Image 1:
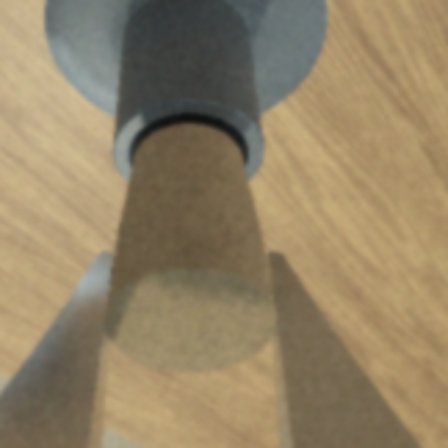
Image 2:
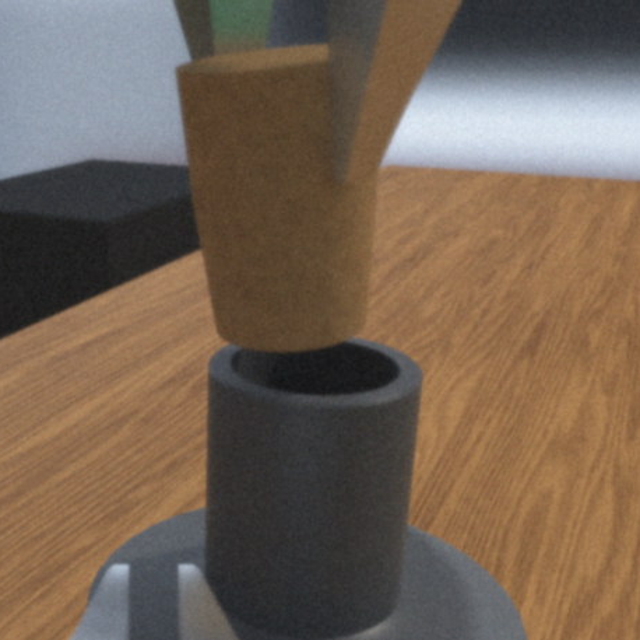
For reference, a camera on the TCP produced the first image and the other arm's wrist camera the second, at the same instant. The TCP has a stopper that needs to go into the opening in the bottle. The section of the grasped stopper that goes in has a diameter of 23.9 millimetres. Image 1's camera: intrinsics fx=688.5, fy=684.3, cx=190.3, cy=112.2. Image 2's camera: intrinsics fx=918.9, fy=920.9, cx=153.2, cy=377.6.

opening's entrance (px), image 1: (188, 156)
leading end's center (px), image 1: (188, 166)
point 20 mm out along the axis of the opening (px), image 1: (190, 238)
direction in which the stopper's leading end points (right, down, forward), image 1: [-0.01, -0.60, 0.80]
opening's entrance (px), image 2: (313, 364)
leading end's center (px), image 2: (290, 322)
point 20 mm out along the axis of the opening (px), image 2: (322, 226)
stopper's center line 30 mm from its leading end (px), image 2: (279, 100)
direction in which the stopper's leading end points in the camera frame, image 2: [0.11, 0.91, 0.40]
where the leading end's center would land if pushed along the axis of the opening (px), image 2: (287, 369)
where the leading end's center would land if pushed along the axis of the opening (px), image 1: (187, 140)
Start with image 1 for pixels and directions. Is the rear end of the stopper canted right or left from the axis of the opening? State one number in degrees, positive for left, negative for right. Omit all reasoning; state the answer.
0
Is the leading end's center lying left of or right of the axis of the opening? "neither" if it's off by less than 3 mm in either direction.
neither
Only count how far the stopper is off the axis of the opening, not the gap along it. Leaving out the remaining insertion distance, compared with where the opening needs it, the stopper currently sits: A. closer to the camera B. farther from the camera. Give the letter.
A
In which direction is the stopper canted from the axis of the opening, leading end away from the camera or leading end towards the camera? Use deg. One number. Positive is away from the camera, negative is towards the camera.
7
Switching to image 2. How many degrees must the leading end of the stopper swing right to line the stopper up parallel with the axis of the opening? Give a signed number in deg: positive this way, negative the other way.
-5
